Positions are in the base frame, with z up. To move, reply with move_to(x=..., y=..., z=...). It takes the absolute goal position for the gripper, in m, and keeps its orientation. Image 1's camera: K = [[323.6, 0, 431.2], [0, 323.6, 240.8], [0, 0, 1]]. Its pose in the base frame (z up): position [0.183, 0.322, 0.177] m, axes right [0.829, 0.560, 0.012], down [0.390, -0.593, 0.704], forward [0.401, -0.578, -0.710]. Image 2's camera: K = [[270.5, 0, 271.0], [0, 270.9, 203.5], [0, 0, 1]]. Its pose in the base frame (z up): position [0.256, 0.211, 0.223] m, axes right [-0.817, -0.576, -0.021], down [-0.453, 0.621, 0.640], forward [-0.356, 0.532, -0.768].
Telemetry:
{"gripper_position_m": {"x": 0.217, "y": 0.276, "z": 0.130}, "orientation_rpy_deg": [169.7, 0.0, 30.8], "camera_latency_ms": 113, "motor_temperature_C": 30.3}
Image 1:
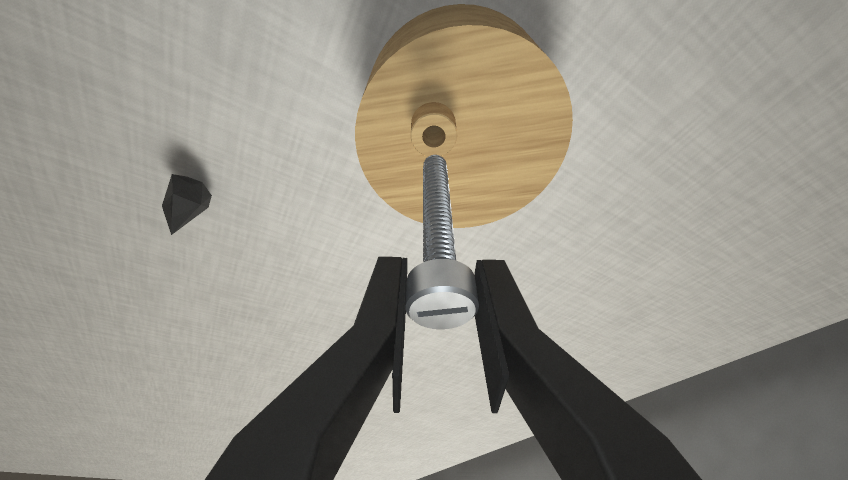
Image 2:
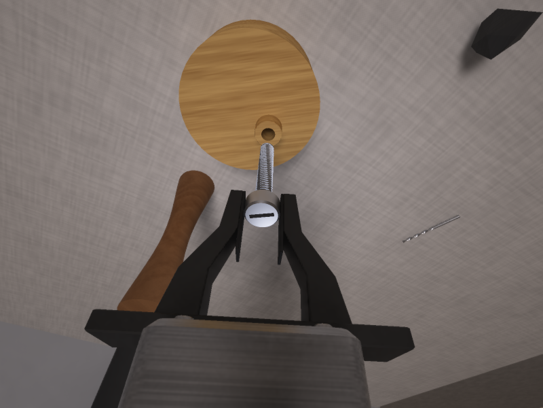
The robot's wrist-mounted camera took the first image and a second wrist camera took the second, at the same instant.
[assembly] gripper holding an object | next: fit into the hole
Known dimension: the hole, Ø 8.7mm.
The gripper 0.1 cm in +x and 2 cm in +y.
move_to(x=0.218, y=0.296, z=0.130)
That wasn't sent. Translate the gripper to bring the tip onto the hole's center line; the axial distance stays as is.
move_to(x=0.217, y=0.276, z=0.130)
